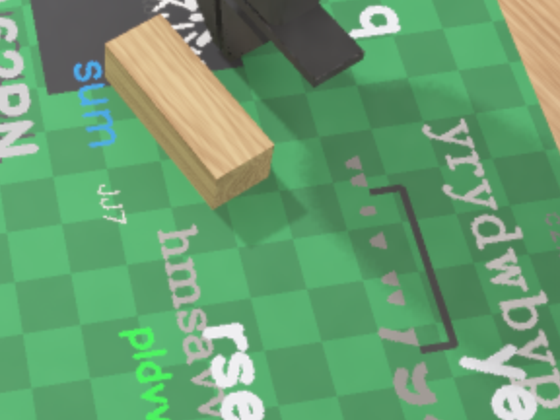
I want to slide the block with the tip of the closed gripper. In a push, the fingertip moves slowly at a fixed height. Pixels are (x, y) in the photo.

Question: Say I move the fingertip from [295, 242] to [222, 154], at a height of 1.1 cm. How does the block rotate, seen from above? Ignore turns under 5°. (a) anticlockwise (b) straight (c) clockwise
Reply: b
